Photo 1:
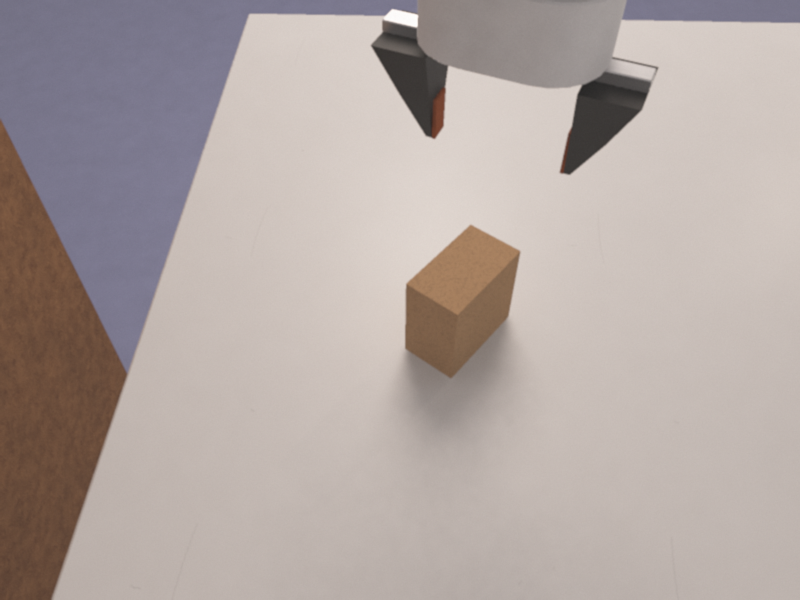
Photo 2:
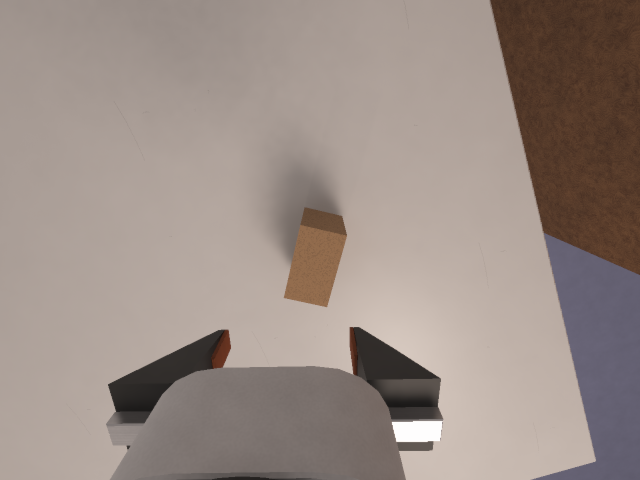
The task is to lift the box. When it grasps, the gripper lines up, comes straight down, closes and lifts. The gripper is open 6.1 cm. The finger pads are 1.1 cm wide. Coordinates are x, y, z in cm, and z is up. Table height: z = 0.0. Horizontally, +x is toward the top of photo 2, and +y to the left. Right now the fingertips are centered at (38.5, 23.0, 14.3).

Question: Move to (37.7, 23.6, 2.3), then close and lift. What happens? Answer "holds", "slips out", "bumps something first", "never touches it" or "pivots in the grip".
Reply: bumps something first

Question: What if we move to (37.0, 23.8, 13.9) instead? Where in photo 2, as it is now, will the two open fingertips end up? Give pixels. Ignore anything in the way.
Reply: (219, 358) and (333, 356)

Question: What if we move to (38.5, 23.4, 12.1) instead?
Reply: (235, 314) and (340, 312)

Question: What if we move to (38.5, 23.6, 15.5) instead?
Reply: (211, 354) and (340, 351)

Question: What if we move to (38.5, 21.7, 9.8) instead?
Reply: (270, 295) and (364, 293)

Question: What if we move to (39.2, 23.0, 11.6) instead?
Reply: (241, 299) and (346, 297)

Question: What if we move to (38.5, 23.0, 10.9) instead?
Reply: (245, 304) and (344, 302)

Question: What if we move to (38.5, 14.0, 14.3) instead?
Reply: (406, 339) and (527, 336)
